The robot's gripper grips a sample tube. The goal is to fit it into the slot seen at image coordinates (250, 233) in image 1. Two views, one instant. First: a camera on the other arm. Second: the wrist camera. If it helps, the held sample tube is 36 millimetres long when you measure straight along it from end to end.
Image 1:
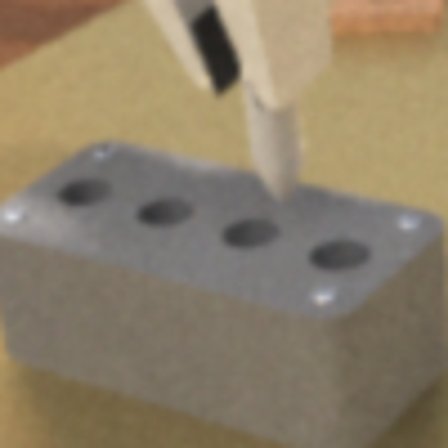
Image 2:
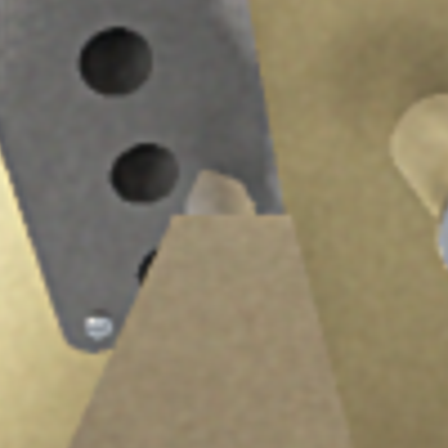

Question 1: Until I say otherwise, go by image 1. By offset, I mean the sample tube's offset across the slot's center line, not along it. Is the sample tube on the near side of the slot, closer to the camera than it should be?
No
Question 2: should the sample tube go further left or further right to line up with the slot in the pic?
further left
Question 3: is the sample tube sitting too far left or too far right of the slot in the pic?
too far right
